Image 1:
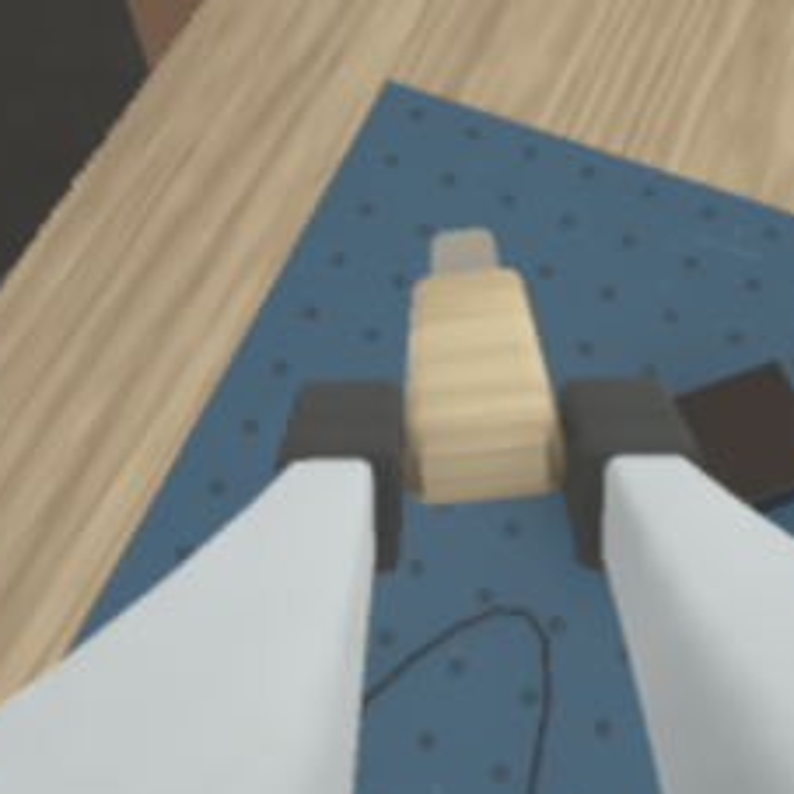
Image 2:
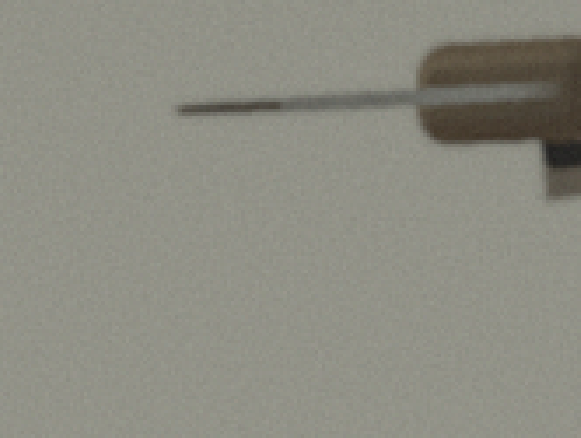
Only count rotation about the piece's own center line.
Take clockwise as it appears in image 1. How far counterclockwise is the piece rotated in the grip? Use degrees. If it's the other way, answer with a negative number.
6
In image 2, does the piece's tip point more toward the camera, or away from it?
Toward
